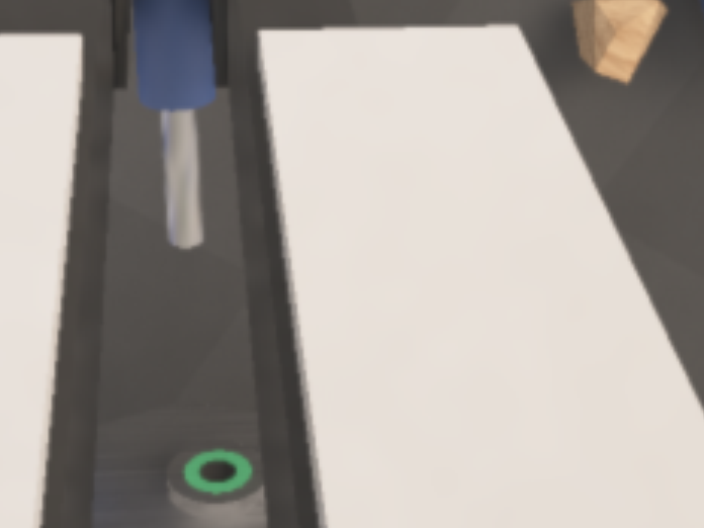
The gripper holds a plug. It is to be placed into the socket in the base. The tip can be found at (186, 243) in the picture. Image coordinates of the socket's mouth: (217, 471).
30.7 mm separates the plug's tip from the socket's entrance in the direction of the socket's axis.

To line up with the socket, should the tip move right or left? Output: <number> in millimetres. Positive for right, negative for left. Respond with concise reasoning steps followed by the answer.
Tip at (186, 243), socket at (217, 471)
Gap along the axis ≈ 30.7 mm
Pushed straight in, it lands at (200, 474)
Its miss has a component of 17.4 px left
Scale that way ≈ 8.47 px/mm
Offset = 17.4 / 8.47 = 2.1 mm
Answer: +2.1
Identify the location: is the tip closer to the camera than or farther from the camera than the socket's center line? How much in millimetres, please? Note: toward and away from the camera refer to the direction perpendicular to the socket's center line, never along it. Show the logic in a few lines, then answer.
Tip at (186, 243), socket at (217, 471)
Gap along the axis ≈ 30.7 mm
Pushed straight in, it lands at (200, 474)
Its miss has a component of 2.4 px closer to the camera
Scale that way ≈ 5.16 px/mm
Offset = 2.4 / 5.16 = 0.5 mm
Answer: Closer, 0.5 mm
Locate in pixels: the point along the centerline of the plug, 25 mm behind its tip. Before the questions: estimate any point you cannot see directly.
(173, 35)
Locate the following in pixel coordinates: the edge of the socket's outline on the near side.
(218, 483)
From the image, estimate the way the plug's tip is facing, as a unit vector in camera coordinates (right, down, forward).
[0.06, 0.95, 0.32]
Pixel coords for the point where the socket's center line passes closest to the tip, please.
(204, 240)
